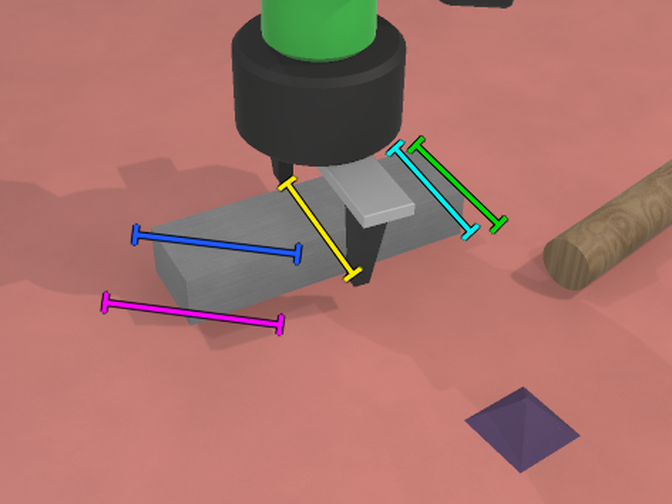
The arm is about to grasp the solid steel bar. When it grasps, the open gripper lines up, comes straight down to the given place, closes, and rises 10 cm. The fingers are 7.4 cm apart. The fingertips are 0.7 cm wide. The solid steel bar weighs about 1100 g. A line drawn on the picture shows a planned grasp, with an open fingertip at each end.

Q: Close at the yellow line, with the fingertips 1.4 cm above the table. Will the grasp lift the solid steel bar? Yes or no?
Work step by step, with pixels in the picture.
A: Open fingertips: (287, 183) and (352, 274)
Way in: clear.
The fingers overlap it by 1.1 cm from their tips.
Width at the pads: 4.1 cm
Once gripped, the pads press on it head-on.
Weight: about 1100 g
Center of mass: (311, 230), 0.3 cm horizontally from the middle of where it's gripped
The pads can hold that.
Answer: Yes
